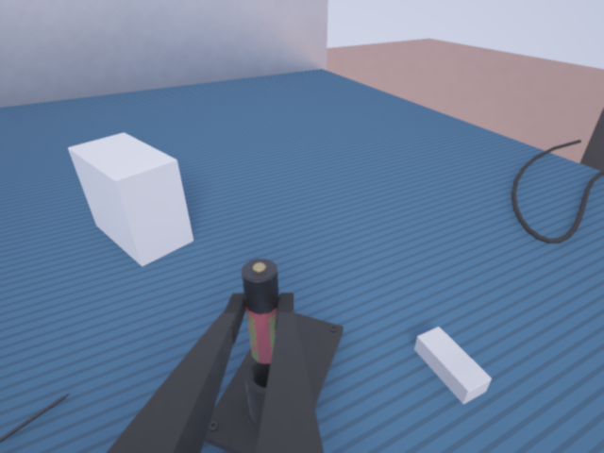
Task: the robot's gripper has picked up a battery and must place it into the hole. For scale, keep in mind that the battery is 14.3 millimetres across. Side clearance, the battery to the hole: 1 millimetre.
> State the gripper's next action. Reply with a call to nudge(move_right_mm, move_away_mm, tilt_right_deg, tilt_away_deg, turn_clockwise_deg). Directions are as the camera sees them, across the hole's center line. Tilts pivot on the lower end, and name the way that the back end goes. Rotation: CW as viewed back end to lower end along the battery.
nudge(-0.3, -0.1, 0, 0, 0)

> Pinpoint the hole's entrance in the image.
(268, 371)

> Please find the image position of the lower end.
(266, 351)

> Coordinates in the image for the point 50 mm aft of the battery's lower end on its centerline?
(259, 269)

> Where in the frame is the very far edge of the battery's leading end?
(265, 338)

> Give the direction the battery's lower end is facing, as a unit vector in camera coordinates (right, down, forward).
[0.00, 0.83, 0.55]

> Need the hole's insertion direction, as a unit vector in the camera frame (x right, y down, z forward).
[0.00, 0.83, 0.55]

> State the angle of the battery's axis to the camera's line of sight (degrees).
38°

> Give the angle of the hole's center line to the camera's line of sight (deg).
36°

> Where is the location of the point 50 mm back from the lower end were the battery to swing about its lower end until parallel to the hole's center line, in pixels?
(259, 269)

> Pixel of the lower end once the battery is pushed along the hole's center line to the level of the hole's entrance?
(268, 371)

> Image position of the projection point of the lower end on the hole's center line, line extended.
(266, 351)
